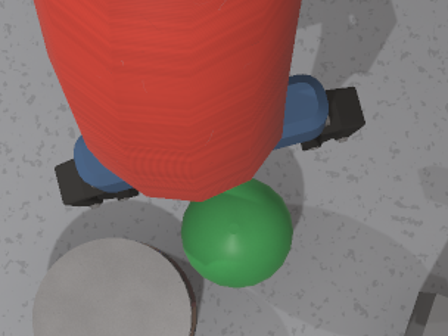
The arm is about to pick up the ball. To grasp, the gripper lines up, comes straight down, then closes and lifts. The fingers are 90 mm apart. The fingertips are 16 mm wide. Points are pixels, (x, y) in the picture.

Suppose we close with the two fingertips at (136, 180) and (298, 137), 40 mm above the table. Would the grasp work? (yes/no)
no
